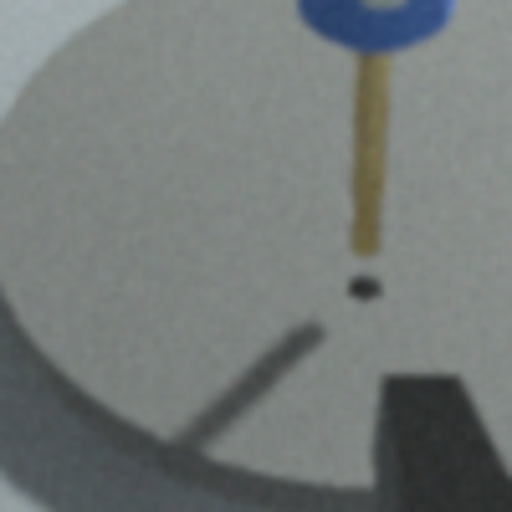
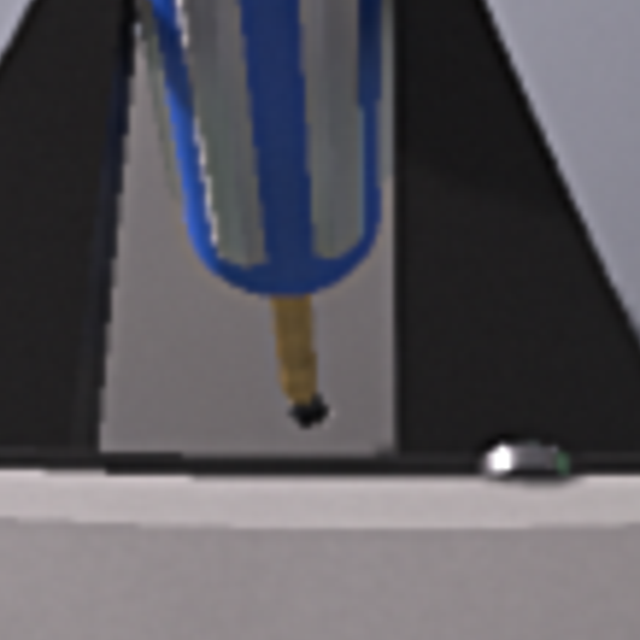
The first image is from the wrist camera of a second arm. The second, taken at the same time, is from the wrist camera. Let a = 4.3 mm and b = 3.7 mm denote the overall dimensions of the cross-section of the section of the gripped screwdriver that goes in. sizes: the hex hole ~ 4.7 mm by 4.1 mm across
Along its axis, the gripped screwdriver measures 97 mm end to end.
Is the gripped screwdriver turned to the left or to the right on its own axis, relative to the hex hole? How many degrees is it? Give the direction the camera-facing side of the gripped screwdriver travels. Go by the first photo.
Unclear from this view: probably between 18° left and 19° right. A closer look or another angle would help.
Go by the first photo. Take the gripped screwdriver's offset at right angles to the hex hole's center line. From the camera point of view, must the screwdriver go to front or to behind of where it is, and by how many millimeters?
To front, 1.1 mm
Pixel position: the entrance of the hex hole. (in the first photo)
[364, 287]
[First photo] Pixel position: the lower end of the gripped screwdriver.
[365, 248]
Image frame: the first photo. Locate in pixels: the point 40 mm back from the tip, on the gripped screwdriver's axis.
[375, 5]
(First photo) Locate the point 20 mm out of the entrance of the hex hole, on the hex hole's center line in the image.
[368, 175]
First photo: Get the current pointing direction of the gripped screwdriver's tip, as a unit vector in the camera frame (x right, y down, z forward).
[0.05, 0.74, 0.68]
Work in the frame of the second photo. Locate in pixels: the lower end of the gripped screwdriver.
[299, 389]
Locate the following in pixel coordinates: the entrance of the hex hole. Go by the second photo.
[311, 410]
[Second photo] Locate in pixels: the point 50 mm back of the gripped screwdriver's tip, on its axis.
[279, 160]
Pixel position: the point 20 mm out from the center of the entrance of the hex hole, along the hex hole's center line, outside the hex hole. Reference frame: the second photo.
[305, 336]
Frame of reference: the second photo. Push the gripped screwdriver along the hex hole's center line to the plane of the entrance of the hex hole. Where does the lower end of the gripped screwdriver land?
[301, 410]
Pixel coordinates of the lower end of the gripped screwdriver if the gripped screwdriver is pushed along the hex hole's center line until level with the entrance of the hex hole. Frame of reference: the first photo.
[364, 281]
